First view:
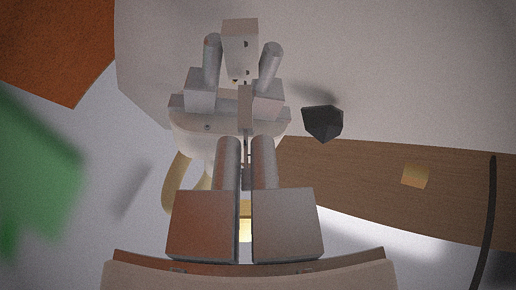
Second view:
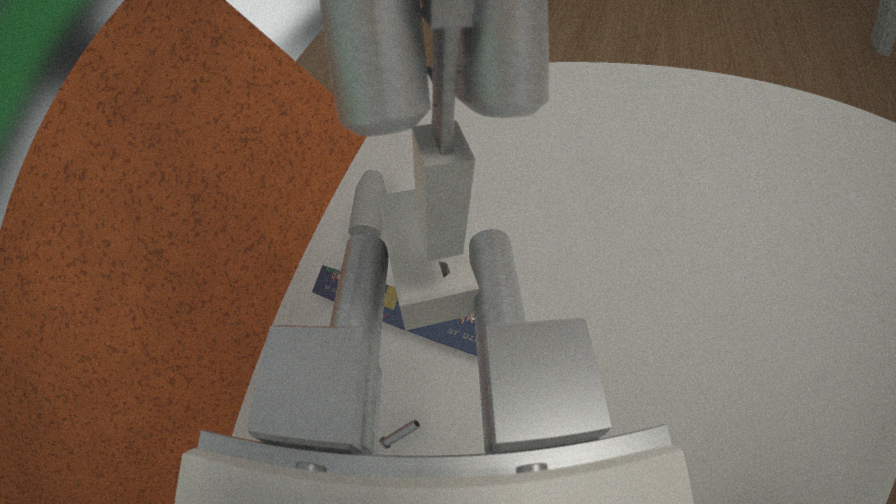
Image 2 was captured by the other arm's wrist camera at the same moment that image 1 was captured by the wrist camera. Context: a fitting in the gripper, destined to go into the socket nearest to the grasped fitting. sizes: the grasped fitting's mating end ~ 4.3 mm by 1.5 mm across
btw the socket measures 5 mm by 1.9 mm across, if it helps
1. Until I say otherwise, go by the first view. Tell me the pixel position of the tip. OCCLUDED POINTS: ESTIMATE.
(245, 82)

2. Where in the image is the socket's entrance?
(247, 72)

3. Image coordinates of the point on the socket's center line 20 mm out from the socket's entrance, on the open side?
(247, 99)

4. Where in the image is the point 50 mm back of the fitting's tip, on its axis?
(246, 167)

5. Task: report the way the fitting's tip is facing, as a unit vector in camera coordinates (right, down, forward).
[-0.03, -0.95, 0.32]

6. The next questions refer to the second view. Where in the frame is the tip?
(439, 251)

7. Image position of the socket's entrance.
(444, 268)

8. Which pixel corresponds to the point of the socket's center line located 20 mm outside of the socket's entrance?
(446, 214)

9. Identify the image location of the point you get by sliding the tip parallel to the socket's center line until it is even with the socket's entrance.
(439, 269)

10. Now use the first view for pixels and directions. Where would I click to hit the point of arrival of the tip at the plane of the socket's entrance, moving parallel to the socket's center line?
(245, 72)

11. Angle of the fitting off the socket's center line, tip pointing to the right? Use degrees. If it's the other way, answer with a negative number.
0

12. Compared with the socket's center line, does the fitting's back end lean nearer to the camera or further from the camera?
further

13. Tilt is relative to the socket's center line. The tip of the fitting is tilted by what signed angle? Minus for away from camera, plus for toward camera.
+3°
